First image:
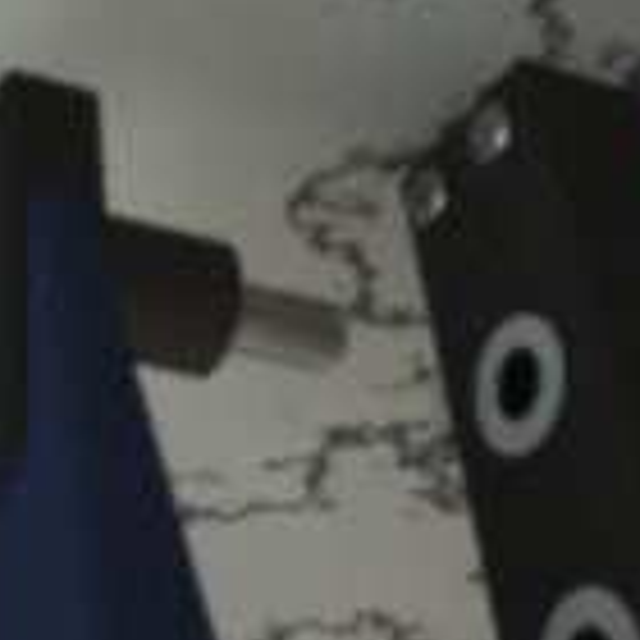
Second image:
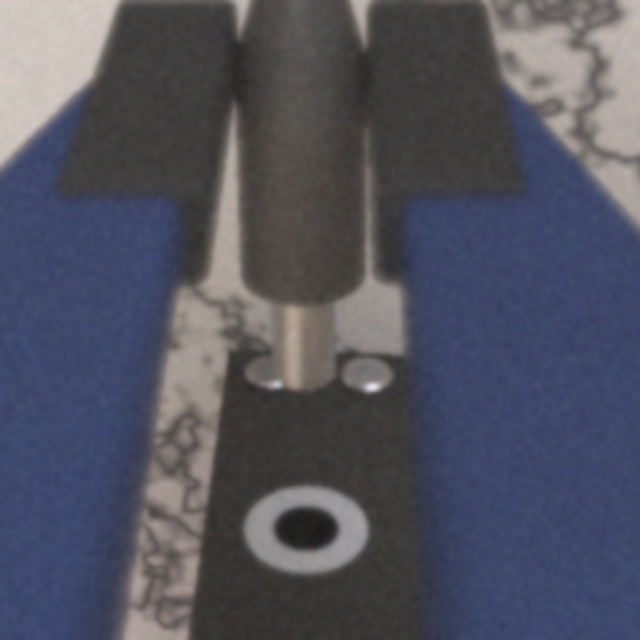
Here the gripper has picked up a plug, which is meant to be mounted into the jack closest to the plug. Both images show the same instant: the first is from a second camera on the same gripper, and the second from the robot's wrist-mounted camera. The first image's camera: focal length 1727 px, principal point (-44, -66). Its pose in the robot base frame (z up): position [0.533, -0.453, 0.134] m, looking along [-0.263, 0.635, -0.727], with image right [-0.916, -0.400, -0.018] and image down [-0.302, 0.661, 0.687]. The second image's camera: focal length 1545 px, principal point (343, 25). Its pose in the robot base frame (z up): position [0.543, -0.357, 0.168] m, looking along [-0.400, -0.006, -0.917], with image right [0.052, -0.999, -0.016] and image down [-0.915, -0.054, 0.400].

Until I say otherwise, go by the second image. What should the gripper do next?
It's lined up and straight, so push it straight in.

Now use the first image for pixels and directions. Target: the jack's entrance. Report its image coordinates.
(518, 383)

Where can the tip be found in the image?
(335, 339)

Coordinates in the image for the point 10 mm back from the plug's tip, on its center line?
(222, 312)

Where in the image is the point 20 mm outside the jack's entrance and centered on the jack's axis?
(302, 328)

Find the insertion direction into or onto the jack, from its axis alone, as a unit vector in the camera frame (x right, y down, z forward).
[0.93, 0.28, 0.24]

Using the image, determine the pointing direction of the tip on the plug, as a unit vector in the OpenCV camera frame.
[0.94, 0.27, 0.23]

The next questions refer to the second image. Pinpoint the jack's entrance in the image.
(306, 528)

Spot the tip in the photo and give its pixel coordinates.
(304, 377)

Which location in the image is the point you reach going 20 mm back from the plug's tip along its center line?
(302, 178)

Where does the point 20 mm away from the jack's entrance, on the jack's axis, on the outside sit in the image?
(309, 347)

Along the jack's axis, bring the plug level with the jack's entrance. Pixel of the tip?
(302, 528)

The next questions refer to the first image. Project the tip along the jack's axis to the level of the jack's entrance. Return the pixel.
(516, 385)
